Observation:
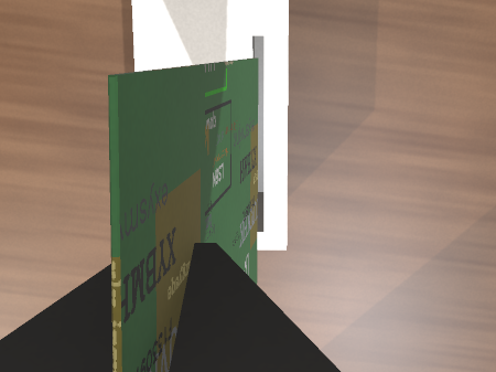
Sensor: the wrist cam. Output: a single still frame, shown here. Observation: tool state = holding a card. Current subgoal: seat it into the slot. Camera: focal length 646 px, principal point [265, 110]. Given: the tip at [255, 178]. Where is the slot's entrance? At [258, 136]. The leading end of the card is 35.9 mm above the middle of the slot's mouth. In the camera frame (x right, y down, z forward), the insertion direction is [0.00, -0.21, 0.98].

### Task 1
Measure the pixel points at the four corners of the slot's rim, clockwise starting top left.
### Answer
[252, 35], [263, 35], [263, 231], [253, 231]
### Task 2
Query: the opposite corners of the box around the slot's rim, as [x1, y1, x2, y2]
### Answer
[252, 35, 263, 231]
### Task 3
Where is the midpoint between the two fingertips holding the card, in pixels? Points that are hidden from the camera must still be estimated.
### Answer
[180, 257]
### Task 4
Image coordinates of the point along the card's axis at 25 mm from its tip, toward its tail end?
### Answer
[235, 205]
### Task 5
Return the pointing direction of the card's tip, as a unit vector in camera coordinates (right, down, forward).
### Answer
[0.14, -0.10, 0.99]
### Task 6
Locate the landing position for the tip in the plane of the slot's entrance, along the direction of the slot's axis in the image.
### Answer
[257, 138]
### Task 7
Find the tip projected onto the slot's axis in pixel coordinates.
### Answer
[256, 176]
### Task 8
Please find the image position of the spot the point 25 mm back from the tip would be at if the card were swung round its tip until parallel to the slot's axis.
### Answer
[253, 219]
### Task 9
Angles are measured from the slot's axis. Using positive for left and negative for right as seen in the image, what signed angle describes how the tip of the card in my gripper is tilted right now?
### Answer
-8°
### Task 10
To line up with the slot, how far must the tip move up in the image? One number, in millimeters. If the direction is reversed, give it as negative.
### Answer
+0.6
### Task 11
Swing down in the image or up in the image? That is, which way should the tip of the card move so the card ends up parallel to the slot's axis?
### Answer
up
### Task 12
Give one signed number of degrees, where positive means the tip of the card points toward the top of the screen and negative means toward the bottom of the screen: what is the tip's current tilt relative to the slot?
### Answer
-6
